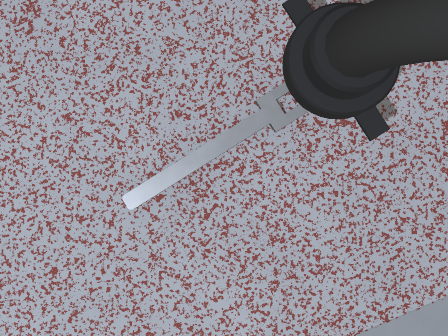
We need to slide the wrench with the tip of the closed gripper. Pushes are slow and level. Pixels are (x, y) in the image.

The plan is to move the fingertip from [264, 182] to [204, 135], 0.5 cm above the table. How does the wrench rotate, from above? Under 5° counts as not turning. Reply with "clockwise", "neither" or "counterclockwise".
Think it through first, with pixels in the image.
In the image, it goes mostly left.
The center of mass is at [220, 144].
The push's line passes through the center of mass.
Pushing left, through the center of mass, slides it with almost no turn.
Answer: neither
